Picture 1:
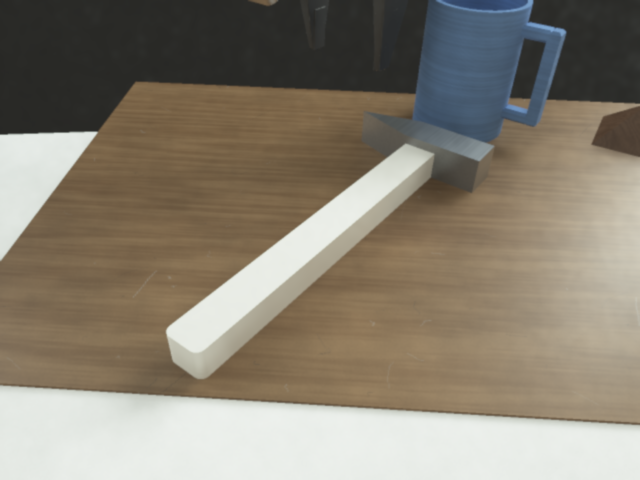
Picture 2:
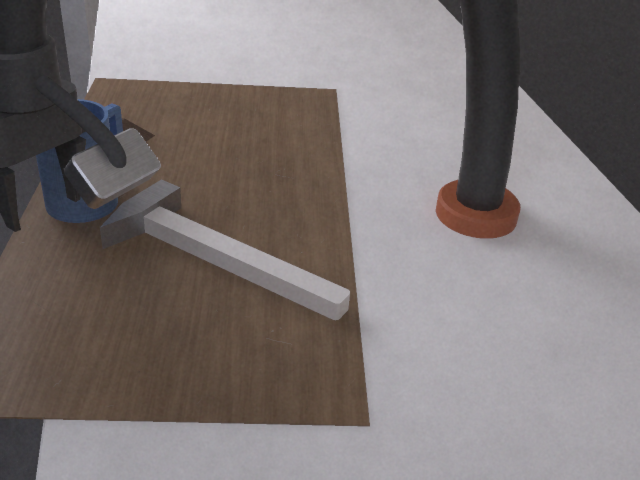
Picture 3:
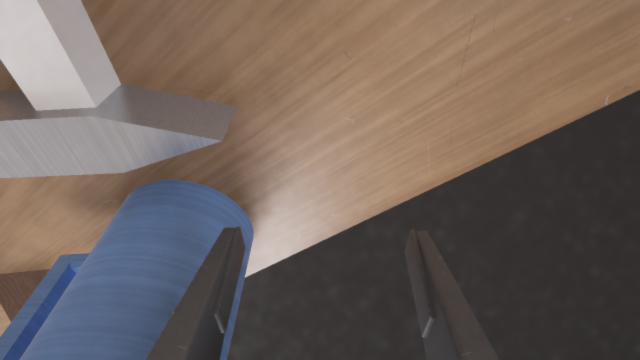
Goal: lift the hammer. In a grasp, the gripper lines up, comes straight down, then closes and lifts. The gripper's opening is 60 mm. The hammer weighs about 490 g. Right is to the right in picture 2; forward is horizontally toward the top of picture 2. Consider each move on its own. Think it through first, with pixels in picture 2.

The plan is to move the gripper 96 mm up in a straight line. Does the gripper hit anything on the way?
Path of the gripper's tip: (44, 213) to (27, 119)
Height above the table: 50 mm to 146 mm
Nothing is in the way.
Answer: No.

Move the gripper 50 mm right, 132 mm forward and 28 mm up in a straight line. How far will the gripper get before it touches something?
Path of the gripper's tip: (44, 213) to (126, 124)
Height above the table: 50 mm to 78 mm
After 22 mm, a finger hits the mug at (76, 132).
Answer: About 22 mm

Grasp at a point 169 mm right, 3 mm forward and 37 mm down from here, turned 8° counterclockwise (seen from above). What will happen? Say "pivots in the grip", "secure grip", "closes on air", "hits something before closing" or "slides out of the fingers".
Open fingertips: (210, 268) and (245, 237)
Their height above the table: 13 mm
Way in: clear.
The fingers overlap it by 7 mm from their tips.
Width at the pads: 24 mm
Once gripped, the pads press on it about 5° from head-on.
Weight: about 490 g
Center of mass: (156, 216), 96 mm horizontally from the middle of where it's gripped
That's more twist than the pads can resist.
Answer: pivots in the grip

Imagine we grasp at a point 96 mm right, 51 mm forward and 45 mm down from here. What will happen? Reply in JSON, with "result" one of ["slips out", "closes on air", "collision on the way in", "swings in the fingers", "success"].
Open fingertips: (139, 239) and (182, 214)
Their height above the table: 5 mm
Way in: clear.
The fingers overlap it by 15 mm from their tips.
Width at the pads: 24 mm
Once gripped, the pads press on it head-on.
Weight: about 490 g
Center of mass: (156, 216), 9 mm horizontally from the middle of where it's gripped
The pads can hold that.
Answer: {"result": "success"}

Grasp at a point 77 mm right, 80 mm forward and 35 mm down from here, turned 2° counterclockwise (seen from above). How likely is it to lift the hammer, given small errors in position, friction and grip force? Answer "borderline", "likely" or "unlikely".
Open fingertips: (126, 215) and (168, 190)
Their height above the table: 15 mm
Way in: a finger hits the hammer at (121, 204).
Answer: unlikely

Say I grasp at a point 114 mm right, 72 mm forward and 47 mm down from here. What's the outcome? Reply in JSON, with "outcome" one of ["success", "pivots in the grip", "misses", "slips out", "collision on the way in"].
Open fingertips: (161, 230) and (202, 206)
Their height above the table: 3 mm
Way in: a finger hits the hammer at (155, 215).
Answer: {"outcome": "collision on the way in"}
